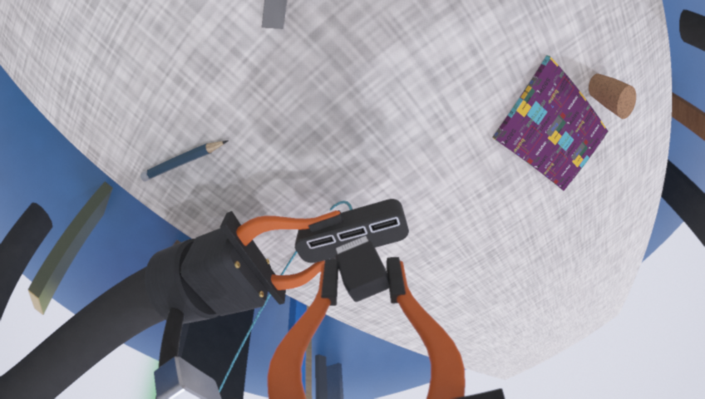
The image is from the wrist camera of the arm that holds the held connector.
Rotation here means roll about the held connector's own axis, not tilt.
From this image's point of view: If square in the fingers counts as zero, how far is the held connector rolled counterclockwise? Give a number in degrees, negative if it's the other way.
16
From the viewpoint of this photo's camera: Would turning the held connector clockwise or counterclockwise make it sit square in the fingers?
clockwise
